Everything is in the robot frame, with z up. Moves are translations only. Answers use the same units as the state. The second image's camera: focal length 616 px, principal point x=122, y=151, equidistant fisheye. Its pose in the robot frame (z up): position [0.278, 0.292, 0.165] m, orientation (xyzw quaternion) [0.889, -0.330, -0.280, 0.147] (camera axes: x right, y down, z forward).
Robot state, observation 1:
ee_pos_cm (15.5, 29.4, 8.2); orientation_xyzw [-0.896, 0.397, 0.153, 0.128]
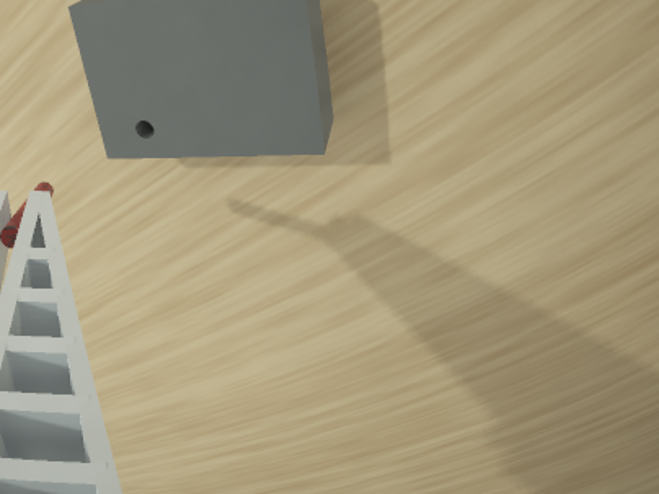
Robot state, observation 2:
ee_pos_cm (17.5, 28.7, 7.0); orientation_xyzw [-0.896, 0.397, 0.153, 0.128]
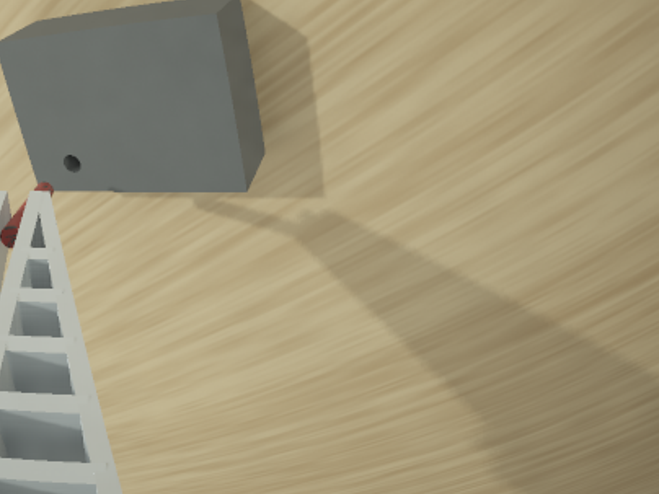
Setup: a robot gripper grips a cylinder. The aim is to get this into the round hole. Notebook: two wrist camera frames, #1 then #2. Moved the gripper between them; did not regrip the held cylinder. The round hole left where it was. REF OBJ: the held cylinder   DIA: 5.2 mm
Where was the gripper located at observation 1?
(15.5, 29.4, 8.2)
